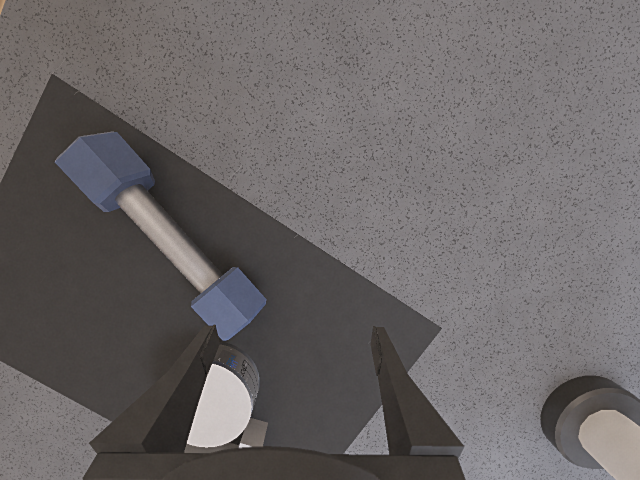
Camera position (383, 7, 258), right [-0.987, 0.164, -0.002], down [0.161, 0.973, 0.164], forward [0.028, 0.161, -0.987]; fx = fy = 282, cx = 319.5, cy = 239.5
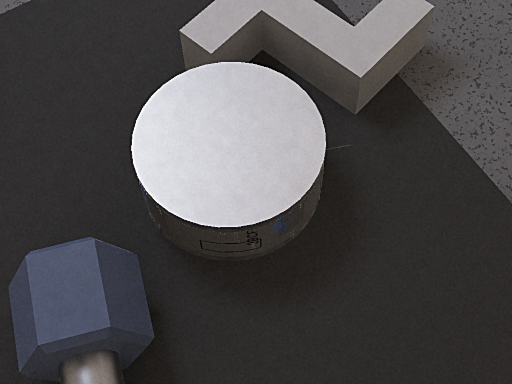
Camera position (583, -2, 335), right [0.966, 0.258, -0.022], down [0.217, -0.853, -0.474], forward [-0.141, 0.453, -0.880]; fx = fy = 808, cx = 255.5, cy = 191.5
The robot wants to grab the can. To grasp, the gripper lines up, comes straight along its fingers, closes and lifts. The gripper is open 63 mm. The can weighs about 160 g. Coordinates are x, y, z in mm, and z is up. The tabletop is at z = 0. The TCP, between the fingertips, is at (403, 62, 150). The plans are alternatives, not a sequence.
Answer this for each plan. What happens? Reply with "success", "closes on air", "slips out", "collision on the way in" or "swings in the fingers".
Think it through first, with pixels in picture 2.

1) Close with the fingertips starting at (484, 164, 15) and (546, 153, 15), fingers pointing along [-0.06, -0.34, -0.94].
Open fingertips: (156, 166) and (281, 216)
Their height above the table: 15 mm
Way in: a finger hits the can at (162, 121).
Answer: collision on the way in

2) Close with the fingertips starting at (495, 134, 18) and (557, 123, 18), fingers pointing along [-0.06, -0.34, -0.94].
Open fingertips: (157, 225) and (289, 281)
Their height above the table: 18 mm
Way in: a finger hits the can at (163, 185).
Answer: collision on the way in
